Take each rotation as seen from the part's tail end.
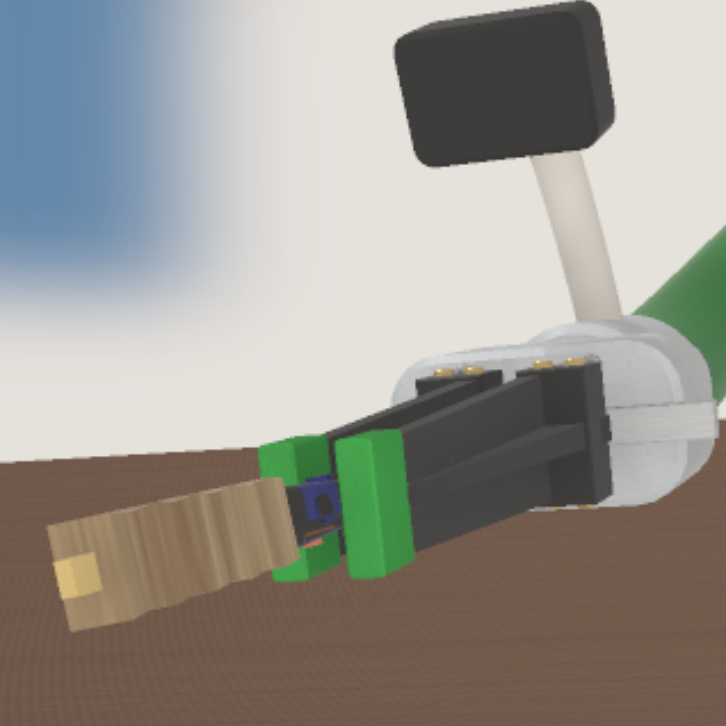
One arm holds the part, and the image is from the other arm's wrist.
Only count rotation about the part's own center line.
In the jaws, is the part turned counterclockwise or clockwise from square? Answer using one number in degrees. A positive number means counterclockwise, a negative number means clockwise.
-8
